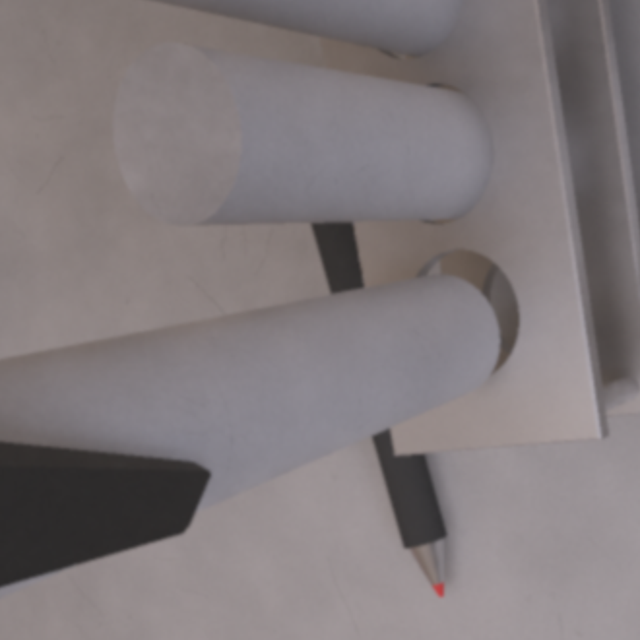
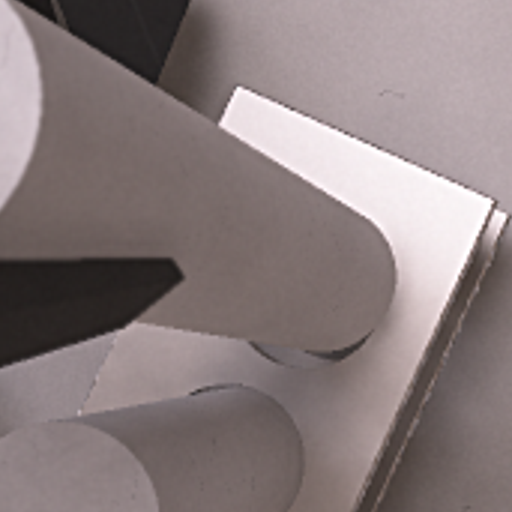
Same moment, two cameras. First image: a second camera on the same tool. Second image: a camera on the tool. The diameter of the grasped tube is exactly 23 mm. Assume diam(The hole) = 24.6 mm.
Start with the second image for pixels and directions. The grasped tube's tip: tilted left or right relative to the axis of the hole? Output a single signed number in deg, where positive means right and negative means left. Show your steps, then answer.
Tip at x=325, y=278
50 mm back along its center line: x=210, y=235
If it were straight, that would be at x=231, y=265
The difference has a component of 22.5 px left
At about 8.47 px/mm, that's 22.5 / 8.47 = 2.7 mm
Its tail end leans asin(2.7 / 50) = 3° that way, so its tip points right
So: +3

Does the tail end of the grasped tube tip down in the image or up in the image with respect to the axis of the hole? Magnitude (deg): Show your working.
Tip at x=325, y=278
50 mm back along its center line: x=210, y=235
If it were straight, that would be at x=231, y=265
The difference has a component of 30.9 px up in the image
At about 8.48 px/mm, that's 30.9 / 8.48 = 3.6 mm
Its tail end leans asin(3.6 / 50) = 4° that way, so its tip points down in the image
So: up, 4 degrees

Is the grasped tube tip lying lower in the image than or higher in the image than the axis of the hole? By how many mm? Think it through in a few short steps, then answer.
Tip at x=325, y=278, hole at x=307, y=290
Gap along the axis ≈ 2.8 mm
Pushed straight in, it lands at x=329, y=279
Its miss has a component of 11.7 px up in the image
Scale that way ≈ 6.33 px/mm
Offset = 11.7 / 6.33 = 1.8 mm
So: higher, 1.8 mm

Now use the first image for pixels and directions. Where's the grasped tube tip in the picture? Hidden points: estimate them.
x=446, y=335

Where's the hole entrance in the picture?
x=461, y=316

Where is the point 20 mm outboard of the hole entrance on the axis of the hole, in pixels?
x=400, y=327

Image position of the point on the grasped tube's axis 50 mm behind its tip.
x=286, y=385

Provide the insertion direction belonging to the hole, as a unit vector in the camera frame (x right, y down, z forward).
[0.47, -0.22, 0.86]

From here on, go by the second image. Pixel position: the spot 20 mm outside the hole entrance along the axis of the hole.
x=274, y=287

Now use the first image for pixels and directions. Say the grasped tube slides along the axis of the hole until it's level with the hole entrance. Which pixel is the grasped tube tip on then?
x=454, y=334

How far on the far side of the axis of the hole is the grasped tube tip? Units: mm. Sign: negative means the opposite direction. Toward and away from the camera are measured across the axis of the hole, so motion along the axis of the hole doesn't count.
+2.5

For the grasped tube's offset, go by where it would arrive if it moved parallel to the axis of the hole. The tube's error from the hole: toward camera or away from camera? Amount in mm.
Away from camera, 2.5 mm.
